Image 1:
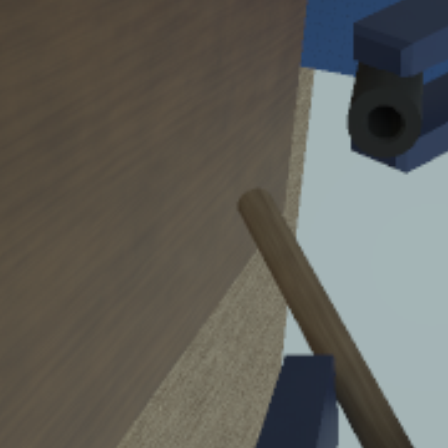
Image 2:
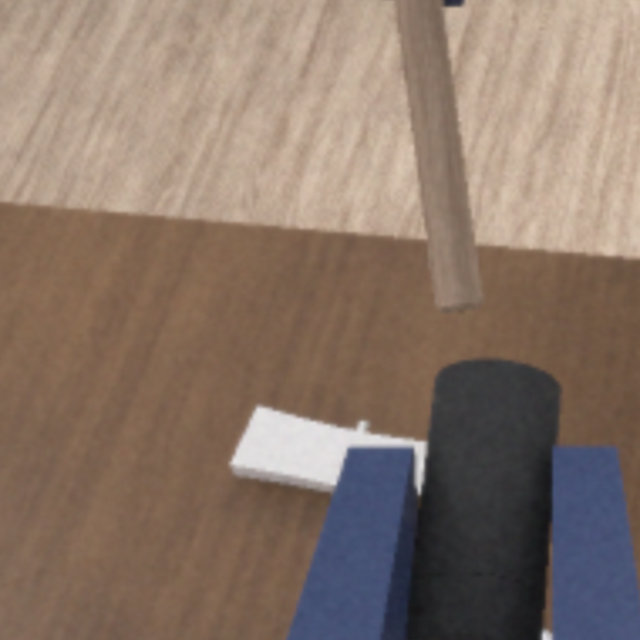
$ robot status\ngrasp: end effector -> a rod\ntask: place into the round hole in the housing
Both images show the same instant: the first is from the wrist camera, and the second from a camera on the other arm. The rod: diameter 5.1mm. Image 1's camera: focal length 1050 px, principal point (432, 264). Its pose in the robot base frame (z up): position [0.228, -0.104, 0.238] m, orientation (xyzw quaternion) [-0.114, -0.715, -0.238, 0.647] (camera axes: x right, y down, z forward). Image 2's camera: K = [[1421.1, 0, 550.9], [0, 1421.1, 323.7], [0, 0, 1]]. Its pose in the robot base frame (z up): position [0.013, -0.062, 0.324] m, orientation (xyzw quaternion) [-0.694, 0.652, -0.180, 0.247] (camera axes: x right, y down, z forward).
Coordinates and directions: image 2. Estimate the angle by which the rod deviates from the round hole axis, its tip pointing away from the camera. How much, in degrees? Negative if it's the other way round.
26
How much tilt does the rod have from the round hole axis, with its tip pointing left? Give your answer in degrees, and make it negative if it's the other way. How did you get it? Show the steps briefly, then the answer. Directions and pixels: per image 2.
Tip at (460, 310)
30 mm back along its center line: (422, 29)
If it were straight, that would be at (487, 80)
The difference has a component of 66.3 px left
At about 9.11 px/mm, that's 66.3 / 9.11 = 7.3 mm
Its back end leans asin(7.3 / 30) = 14° that way, so its tip points right
=> -14
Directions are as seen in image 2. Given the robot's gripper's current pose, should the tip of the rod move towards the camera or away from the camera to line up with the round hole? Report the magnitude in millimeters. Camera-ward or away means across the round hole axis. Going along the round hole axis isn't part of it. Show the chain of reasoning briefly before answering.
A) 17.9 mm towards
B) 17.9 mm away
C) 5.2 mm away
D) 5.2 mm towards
Image 2: tip at (460, 310), round hole at (498, 386)
Image 1: tip at (253, 200), round hole at (384, 123)
Let g be the gap along the axis, d the offset away from image 2's camera, and s the offset to the right in image 2
s ≈ -4.4 mm
In image 2 it looks 7.6 mm out along the axis: 0.91 g - 0.42 d - 0.01 s = 7.6
In image 1 it looks -17.0 mm across the axis (right is positive): -0.99 d - 0.16 s = -17.0
Solving: g = 16.6 mm, d = 17.9 mm
=> A
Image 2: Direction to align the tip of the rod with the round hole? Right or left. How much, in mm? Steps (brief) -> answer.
Tip at (460, 310), round hole at (498, 386)
Gap along the axis ≈ 16.5 mm
Pushed straight in, it lands at (443, 456)
Its miss has a component of 46.6 px left
Scale that way ≈ 10.6 px/mm
Offset = 46.6 / 10.6 = 4.4 mm
=> 4.4 mm right
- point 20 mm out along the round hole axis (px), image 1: (377, 179)
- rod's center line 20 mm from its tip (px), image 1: (303, 292)
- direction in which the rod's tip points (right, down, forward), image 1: [-0.43, -0.63, 0.65]
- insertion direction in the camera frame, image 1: [0.00, -0.49, 0.87]
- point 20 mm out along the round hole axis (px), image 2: (517, 196)
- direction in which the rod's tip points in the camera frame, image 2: [0.14, 0.99, -0.01]
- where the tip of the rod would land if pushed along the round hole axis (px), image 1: (269, 153)
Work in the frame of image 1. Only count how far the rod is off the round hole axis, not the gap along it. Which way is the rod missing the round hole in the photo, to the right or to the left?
It's missing it to the left.
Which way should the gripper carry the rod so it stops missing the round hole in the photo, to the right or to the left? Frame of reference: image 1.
It should carry it to the right.
